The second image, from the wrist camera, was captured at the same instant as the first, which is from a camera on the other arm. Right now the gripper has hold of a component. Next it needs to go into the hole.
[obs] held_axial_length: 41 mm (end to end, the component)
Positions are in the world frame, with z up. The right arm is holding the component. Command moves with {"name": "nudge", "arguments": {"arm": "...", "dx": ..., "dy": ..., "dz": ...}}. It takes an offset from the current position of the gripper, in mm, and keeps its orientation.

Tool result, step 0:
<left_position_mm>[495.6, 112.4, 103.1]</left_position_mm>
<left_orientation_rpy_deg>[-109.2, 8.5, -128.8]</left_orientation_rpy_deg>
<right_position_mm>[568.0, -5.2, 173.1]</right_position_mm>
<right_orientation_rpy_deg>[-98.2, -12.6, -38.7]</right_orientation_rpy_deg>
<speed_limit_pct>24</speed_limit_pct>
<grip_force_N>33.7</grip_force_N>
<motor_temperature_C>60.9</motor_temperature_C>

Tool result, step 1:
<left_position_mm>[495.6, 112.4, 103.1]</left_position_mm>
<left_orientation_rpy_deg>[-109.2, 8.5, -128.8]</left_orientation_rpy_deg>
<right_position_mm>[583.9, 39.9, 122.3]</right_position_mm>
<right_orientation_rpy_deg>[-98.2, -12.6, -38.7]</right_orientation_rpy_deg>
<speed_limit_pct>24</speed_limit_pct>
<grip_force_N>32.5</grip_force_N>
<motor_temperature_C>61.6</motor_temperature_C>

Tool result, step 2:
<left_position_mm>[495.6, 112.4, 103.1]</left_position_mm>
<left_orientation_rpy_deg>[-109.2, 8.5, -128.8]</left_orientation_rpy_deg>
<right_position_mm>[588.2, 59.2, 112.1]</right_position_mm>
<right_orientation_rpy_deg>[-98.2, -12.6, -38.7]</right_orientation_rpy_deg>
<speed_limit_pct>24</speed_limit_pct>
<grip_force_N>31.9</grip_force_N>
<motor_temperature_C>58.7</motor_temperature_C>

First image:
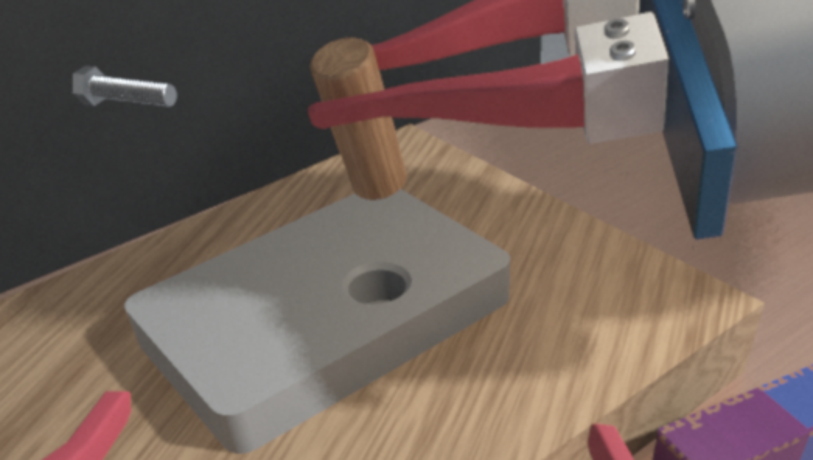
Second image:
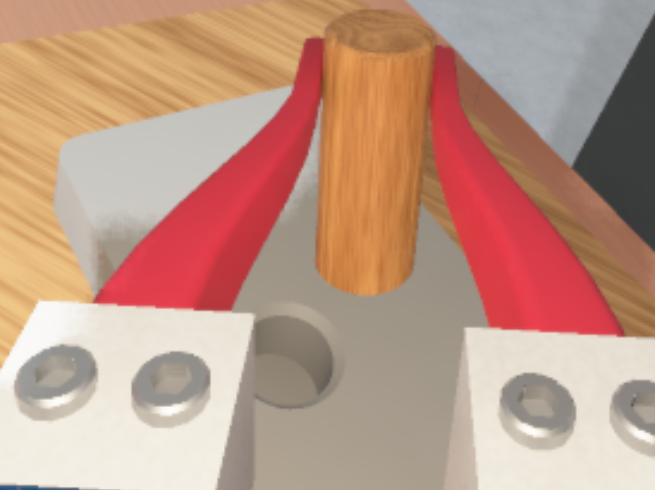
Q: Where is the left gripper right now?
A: [495.6, 112.4, 103.1]

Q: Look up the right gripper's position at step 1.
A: [583.9, 39.9, 122.3]
